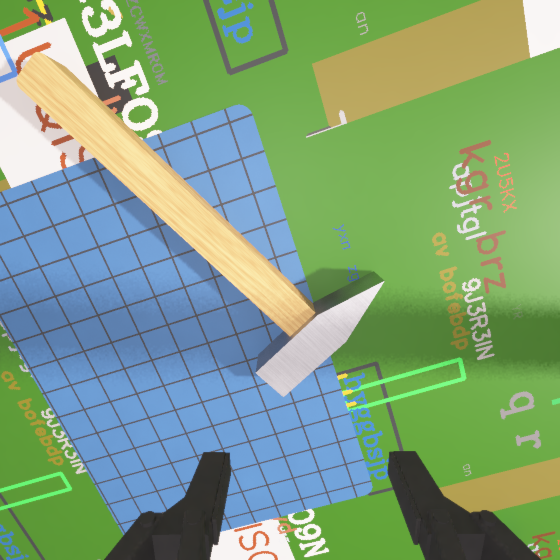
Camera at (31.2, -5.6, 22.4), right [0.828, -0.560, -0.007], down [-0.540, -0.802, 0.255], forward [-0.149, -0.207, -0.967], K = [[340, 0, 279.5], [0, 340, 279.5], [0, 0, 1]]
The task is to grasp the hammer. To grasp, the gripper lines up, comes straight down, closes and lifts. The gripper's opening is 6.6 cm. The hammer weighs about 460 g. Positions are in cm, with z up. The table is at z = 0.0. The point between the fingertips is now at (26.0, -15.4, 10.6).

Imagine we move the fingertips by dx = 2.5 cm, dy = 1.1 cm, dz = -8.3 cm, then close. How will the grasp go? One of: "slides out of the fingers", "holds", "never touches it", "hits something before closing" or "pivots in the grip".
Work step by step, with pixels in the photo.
Open fingertips: (271, 331) and (375, 331)
Their height above the table: 2.2 cm
Way in: clear.
The fingers overlap it by 0.3 cm from their tips.
Width at the pads: 4.1 cm
Once gripped, the pads press on it about 10° from head-on.
Weight: about 460 g
Center of mass: (296, 322), 1.7 cm horizontally from the middle of where it's gripped
The pads can hold that.
Answer: holds

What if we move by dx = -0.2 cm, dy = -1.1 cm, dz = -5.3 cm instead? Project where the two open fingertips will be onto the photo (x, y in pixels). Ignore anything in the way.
(253, 406) and (367, 406)

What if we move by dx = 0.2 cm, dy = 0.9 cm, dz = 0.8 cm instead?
(218, 461) and (387, 461)

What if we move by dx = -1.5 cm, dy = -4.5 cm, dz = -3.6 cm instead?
(266, 481) and (385, 481)

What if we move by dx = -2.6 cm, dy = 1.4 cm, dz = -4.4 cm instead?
(188, 405) and (308, 404)
